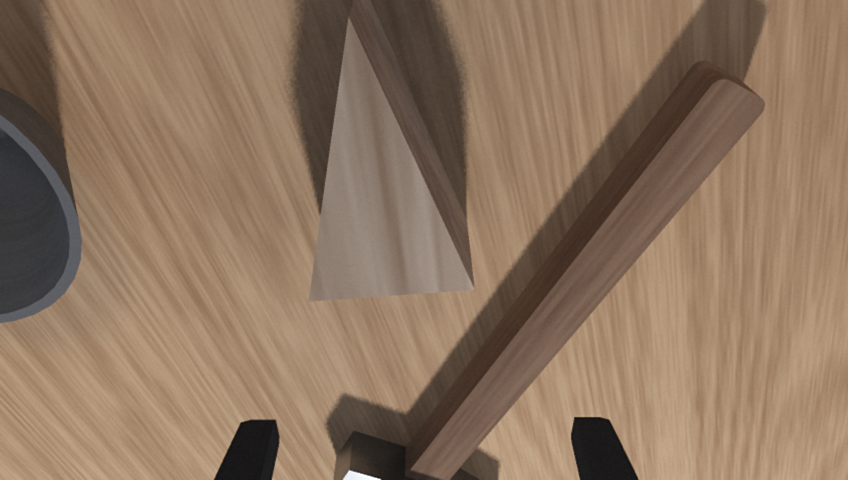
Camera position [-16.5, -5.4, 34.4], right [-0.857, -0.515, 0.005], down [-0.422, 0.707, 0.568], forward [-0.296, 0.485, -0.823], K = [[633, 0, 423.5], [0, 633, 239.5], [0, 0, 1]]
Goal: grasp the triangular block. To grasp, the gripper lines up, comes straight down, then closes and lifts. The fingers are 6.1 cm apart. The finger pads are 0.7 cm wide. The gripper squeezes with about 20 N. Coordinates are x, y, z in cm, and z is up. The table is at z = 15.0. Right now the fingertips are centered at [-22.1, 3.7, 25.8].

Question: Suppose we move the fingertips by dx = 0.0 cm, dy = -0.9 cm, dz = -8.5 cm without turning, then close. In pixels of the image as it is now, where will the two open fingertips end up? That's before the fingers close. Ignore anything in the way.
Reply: [341, 189] and [538, 187]

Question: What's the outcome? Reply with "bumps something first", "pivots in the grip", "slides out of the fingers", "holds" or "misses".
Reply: bumps something first

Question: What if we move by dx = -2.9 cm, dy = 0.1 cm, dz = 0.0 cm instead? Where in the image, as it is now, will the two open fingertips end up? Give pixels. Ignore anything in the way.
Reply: [399, 474] and [675, 472]
